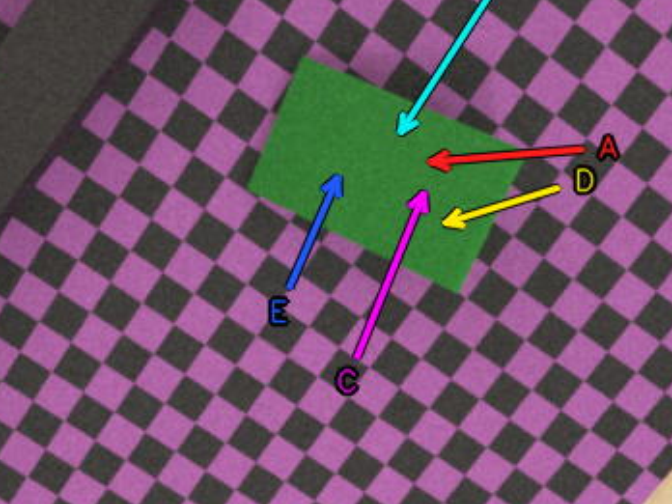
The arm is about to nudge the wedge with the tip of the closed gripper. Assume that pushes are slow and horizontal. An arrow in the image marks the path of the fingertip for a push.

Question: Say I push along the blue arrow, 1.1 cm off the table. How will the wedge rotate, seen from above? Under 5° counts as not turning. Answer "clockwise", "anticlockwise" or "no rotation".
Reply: clockwise
